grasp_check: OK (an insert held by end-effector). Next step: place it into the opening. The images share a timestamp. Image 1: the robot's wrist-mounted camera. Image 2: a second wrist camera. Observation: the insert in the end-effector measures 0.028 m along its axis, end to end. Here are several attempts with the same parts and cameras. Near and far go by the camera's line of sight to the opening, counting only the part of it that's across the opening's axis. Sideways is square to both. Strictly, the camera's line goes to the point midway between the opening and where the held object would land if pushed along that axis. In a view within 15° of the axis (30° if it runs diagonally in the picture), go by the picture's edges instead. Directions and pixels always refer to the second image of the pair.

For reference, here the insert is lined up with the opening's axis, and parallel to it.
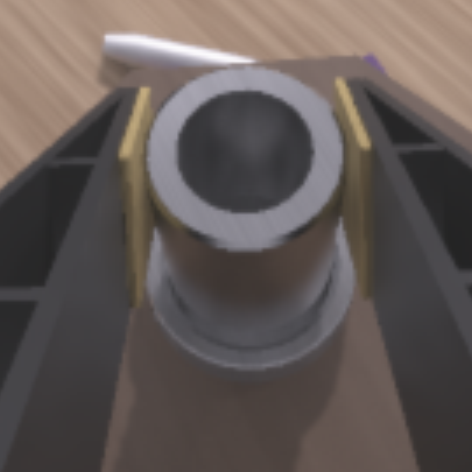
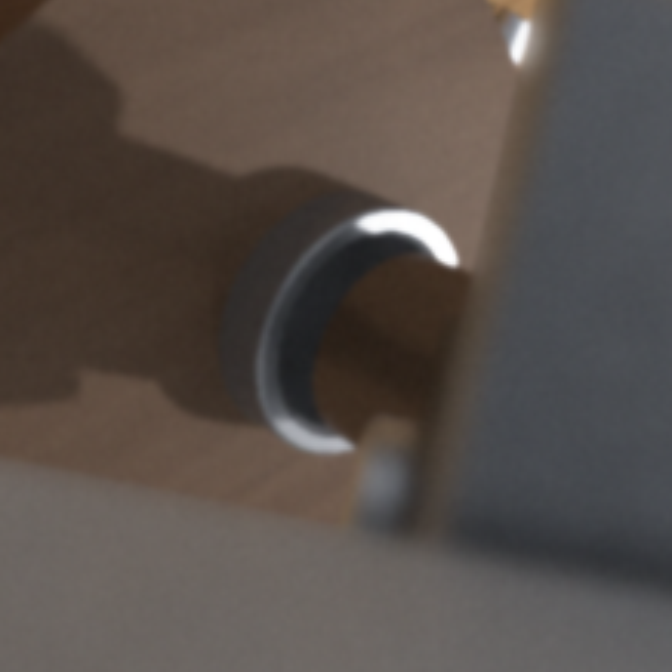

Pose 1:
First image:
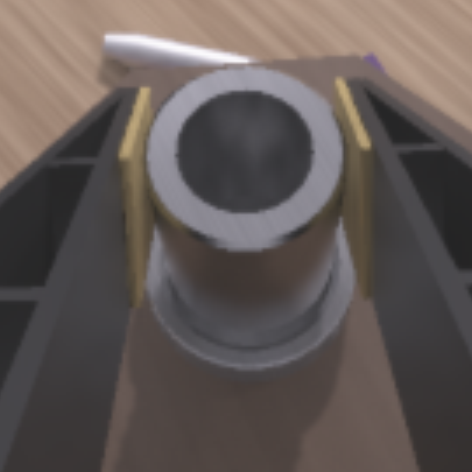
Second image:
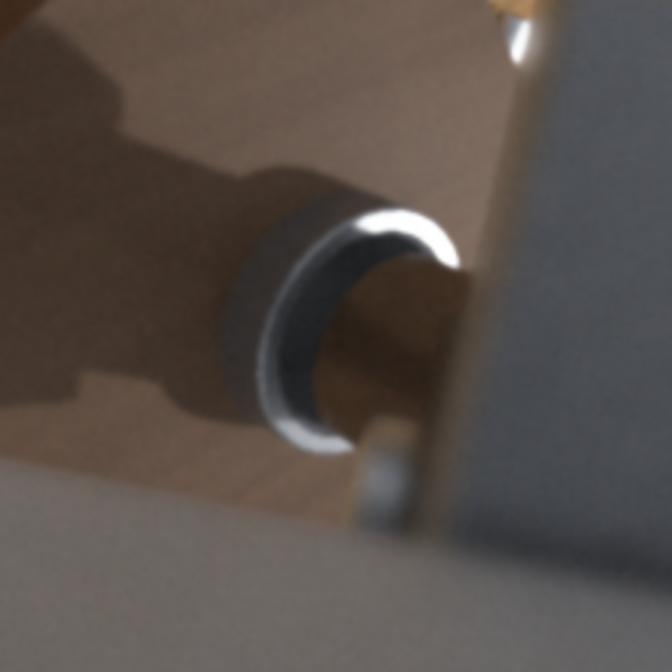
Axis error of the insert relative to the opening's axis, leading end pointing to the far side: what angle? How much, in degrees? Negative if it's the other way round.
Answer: 0
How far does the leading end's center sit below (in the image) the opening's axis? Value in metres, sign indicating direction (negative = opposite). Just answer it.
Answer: 0.0001
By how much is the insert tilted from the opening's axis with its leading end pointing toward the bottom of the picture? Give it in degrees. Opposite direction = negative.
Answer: 0
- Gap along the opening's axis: 0.0043 m

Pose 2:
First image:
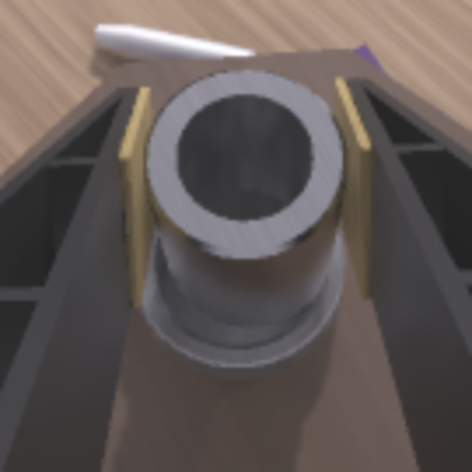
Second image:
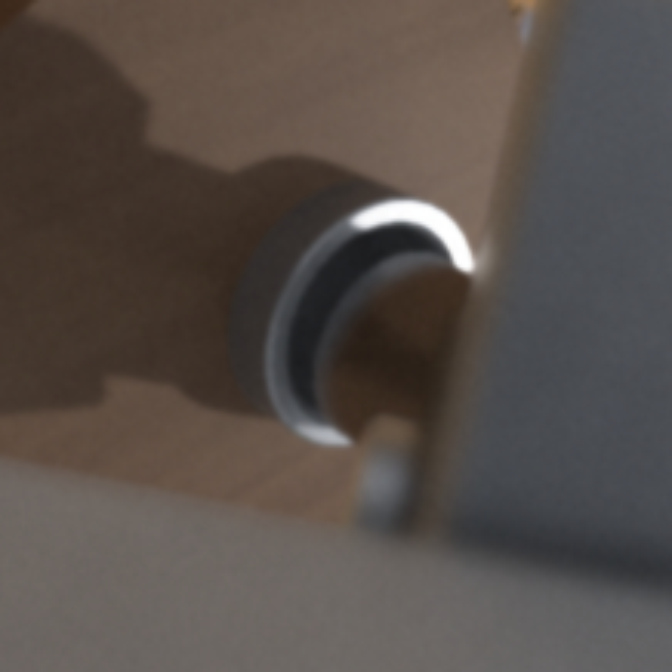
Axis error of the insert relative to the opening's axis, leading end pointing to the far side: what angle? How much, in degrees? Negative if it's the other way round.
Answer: 2
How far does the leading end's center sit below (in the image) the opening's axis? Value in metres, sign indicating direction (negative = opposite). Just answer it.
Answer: 0.0011
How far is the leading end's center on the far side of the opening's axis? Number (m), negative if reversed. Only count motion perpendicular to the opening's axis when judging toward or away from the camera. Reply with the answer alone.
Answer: 0.0015
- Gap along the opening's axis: 0.0027 m
